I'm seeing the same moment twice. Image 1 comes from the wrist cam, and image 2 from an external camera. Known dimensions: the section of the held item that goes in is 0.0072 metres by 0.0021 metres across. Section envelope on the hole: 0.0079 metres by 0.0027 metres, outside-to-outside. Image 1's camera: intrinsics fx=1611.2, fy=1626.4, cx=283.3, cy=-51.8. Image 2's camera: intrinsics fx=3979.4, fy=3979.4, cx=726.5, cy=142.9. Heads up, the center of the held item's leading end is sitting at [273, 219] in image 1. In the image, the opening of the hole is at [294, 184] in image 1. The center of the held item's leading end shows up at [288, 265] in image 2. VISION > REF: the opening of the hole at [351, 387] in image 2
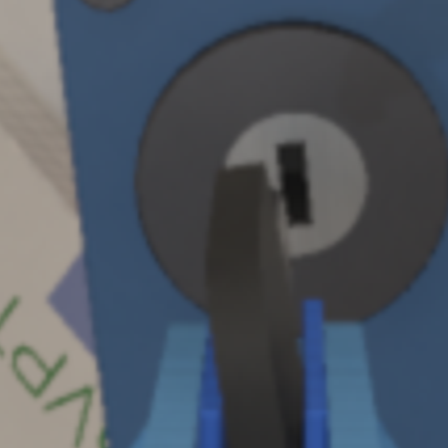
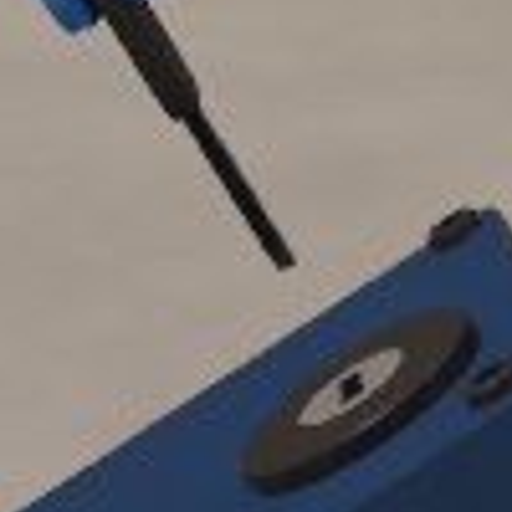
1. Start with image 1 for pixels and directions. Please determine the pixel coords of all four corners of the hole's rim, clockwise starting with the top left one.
[275, 143], [304, 140], [313, 224], [284, 228]
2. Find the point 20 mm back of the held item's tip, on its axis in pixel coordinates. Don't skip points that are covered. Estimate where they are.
[272, 318]
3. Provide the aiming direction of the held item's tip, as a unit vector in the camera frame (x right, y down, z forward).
[0.00, -0.18, 0.98]
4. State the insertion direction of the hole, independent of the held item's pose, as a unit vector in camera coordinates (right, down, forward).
[-0.04, -0.11, 0.99]
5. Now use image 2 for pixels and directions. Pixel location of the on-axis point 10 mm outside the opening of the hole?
[298, 313]
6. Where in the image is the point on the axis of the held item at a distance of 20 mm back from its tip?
[187, 105]
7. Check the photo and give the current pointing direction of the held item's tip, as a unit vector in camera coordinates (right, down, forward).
[0.50, 0.84, 0.21]
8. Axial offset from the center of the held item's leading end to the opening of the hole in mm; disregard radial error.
15.2 mm
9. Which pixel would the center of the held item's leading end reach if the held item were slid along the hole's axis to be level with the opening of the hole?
[369, 380]
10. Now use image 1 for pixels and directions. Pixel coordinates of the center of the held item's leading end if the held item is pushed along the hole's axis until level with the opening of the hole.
[269, 173]
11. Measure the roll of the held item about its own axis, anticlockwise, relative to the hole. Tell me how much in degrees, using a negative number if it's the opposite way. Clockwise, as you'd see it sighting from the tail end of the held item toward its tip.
3.3
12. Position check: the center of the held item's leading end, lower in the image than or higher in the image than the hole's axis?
higher
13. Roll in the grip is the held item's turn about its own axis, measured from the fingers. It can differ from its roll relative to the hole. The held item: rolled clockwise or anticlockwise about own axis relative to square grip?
anticlockwise
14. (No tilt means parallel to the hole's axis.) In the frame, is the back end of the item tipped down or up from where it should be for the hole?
down
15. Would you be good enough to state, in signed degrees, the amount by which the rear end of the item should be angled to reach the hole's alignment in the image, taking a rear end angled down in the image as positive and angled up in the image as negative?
-3.7°
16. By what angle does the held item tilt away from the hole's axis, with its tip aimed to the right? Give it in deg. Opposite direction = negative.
2.0
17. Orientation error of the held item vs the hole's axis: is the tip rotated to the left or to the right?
right
